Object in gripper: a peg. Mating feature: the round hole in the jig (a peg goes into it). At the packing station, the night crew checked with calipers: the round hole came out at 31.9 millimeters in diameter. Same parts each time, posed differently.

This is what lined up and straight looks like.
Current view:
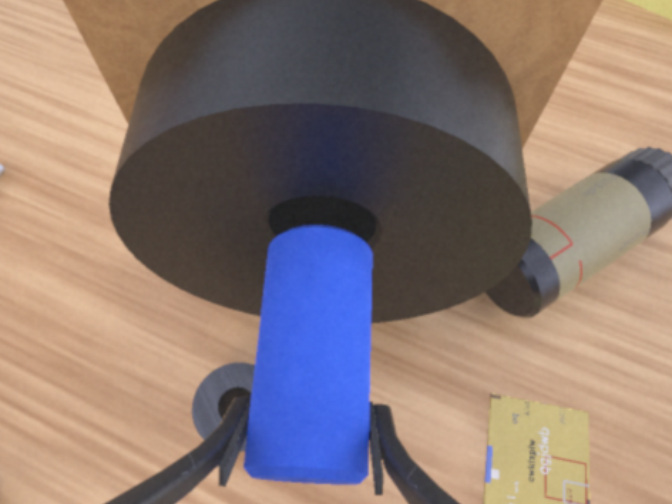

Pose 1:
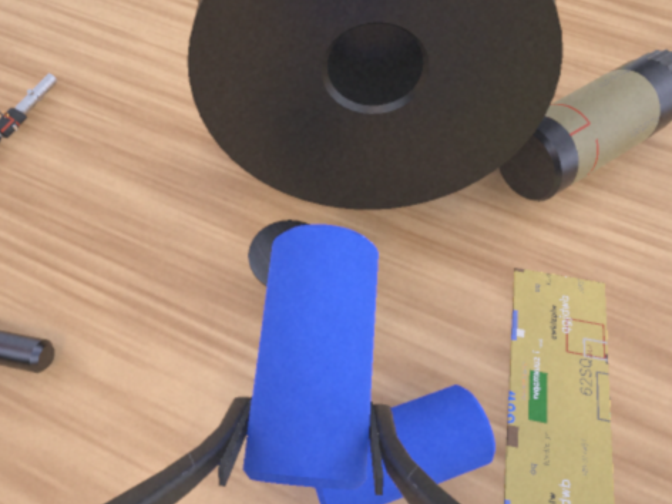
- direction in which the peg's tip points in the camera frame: [0.09, -0.94, 0.32]

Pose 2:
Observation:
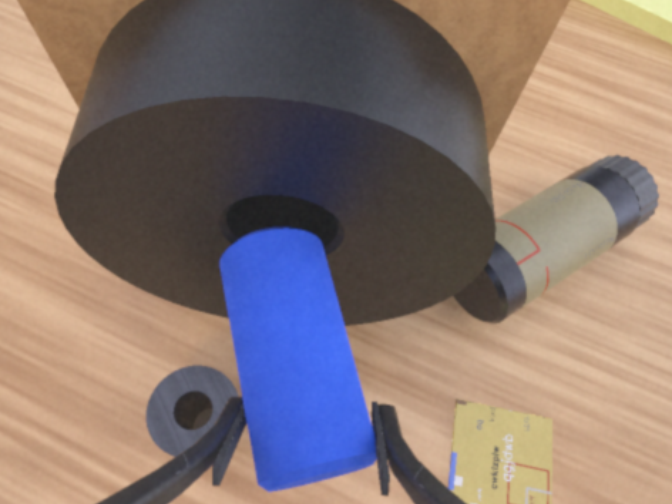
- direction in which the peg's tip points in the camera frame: [-0.23, -0.89, 0.39]
